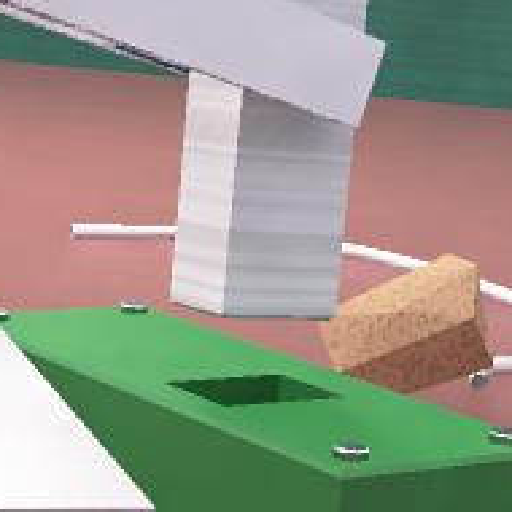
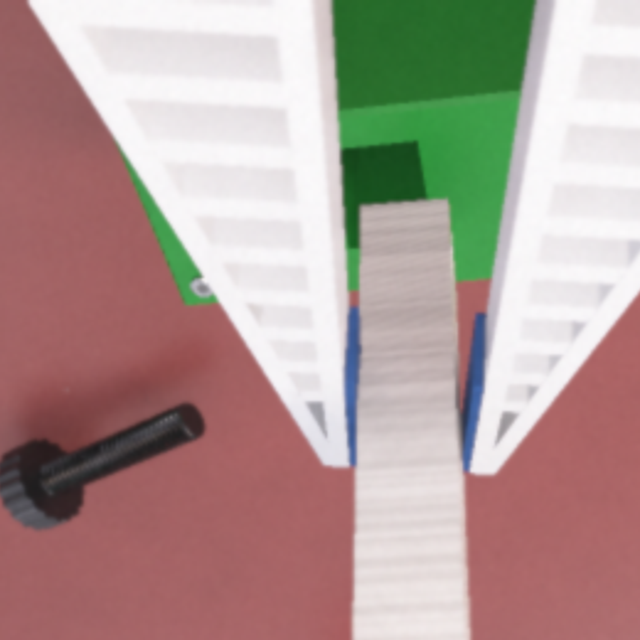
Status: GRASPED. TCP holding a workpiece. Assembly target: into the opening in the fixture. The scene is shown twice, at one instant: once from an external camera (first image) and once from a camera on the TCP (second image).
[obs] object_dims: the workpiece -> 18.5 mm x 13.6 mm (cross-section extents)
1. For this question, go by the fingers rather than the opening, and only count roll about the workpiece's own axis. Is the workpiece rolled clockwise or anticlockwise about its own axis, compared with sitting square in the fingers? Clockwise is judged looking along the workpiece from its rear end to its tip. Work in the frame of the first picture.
Anticlockwise
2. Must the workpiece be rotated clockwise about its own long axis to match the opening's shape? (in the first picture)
No
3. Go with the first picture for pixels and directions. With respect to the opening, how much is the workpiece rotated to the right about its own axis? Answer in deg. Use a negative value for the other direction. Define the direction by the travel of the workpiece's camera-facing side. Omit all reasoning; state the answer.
-3
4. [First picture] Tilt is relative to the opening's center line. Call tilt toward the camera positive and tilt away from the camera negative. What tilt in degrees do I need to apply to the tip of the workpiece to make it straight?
-4°
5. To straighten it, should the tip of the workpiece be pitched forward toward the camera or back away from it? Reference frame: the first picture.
The tip should be pitched back away from the camera.
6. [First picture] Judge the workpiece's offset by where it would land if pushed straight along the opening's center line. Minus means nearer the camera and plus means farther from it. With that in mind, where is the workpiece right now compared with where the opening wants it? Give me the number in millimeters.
+5.3 mm
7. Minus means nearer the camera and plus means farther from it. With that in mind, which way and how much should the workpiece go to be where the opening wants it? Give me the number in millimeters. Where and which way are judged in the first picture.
-5.3 mm
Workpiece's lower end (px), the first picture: (251, 312)
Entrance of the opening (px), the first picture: (253, 389)
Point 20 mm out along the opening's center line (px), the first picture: (264, 244)
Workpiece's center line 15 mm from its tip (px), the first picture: (262, 203)
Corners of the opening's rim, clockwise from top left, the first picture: (163, 382), (279, 373), (344, 396), (225, 406)
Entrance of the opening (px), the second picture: (381, 197)
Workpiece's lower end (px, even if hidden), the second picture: (410, 244)
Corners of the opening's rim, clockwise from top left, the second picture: (324, 150), (417, 140), (434, 241), (348, 249)
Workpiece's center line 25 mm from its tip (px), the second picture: (411, 362)
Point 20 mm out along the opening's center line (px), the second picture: (374, 280)
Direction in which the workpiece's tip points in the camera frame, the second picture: [-0.01, -0.87, 0.50]
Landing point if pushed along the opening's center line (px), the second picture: (412, 205)
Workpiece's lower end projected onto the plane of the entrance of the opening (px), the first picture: (246, 381)
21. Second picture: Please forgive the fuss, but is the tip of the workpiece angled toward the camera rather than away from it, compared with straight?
Yes
